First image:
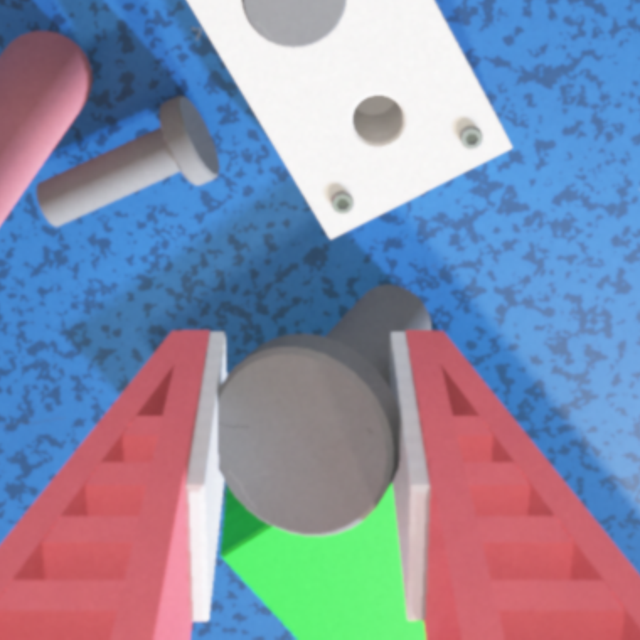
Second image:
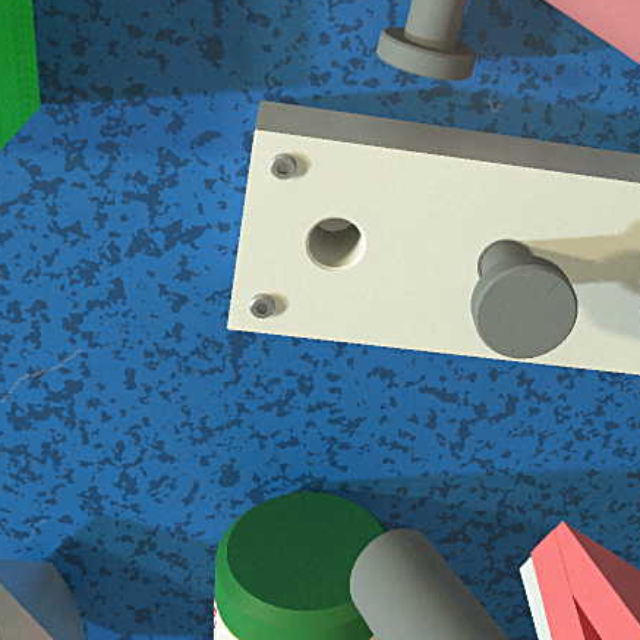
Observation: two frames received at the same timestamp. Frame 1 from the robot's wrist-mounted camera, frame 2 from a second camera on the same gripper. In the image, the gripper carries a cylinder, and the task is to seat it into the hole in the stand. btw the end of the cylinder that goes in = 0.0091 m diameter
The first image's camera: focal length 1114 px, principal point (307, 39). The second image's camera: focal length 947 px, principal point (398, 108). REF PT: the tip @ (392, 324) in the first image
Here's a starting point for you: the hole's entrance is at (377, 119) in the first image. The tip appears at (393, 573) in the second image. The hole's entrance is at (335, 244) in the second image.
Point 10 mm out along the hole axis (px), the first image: (381, 140)
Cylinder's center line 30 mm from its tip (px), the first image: (305, 433)
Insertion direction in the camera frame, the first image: [0.00, -0.28, 0.96]
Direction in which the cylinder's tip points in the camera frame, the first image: [0.32, -0.08, 0.94]
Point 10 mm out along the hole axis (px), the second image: (337, 271)
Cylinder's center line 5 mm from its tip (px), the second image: (415, 604)
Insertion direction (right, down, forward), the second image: [-0.08, -0.30, 0.95]
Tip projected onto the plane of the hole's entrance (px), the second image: (359, 240)
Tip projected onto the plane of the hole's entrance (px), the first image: (361, 105)

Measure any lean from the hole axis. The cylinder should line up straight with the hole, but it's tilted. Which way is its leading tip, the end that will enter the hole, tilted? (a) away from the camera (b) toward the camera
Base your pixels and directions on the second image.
a

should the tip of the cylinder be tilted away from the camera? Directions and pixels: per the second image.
no

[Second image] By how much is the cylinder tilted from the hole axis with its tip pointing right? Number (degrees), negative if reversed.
-21

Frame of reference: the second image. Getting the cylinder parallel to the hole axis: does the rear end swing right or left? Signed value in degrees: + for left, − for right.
21
